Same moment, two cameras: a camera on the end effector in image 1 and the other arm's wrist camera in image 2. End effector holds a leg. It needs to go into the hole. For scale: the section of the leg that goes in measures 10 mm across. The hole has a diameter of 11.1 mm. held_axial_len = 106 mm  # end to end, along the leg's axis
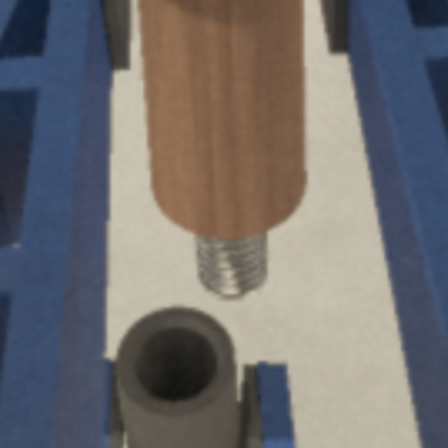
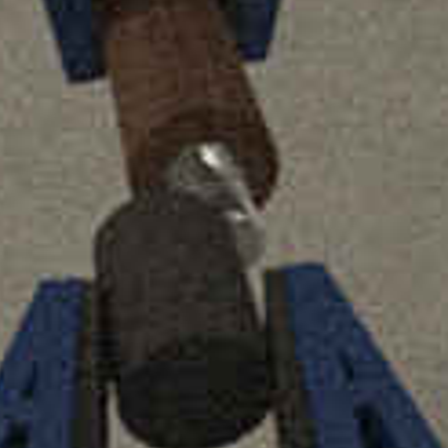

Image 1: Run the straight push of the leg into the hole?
No. Swing the leg's back end 3° towards the camera, pivoting on its tip. Shift the leg 8.7 mm left and 6.5 mm towards the camera. Then push it straight in.
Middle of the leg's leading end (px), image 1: x=232, y=273
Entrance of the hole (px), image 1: x=175, y=358
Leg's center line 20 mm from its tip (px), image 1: x=227, y=162
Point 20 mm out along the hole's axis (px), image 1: x=164, y=256
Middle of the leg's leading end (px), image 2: x=225, y=247
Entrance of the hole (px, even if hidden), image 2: x=163, y=249
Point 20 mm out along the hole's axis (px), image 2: x=140, y=153
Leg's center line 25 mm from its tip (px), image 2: x=195, y=144
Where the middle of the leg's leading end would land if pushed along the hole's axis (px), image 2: x=237, y=287
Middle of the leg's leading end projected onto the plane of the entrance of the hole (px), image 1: x=235, y=310
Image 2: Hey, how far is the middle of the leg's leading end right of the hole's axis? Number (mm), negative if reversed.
+7.1
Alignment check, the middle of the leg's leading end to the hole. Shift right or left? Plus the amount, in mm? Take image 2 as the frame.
7.1 mm left
